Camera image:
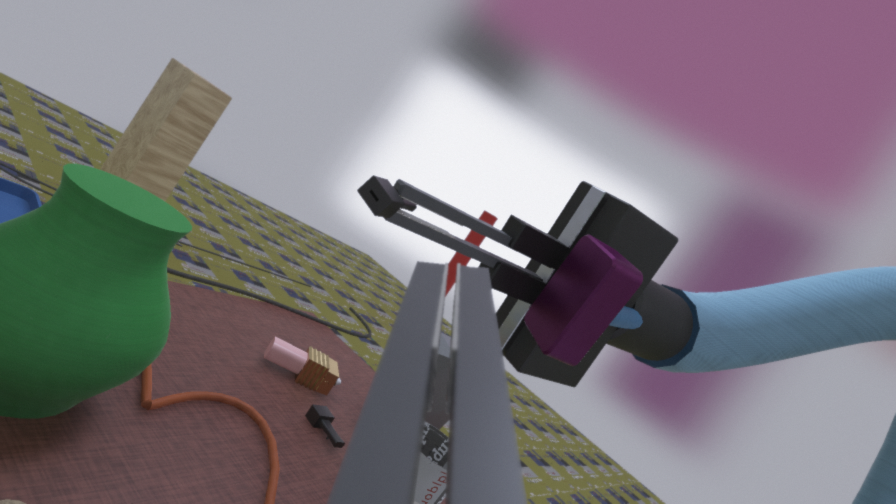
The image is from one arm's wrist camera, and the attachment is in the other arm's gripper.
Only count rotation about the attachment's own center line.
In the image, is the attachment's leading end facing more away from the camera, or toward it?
toward

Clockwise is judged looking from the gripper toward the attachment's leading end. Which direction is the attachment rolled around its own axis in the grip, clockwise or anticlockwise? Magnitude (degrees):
19.5° anticlockwise
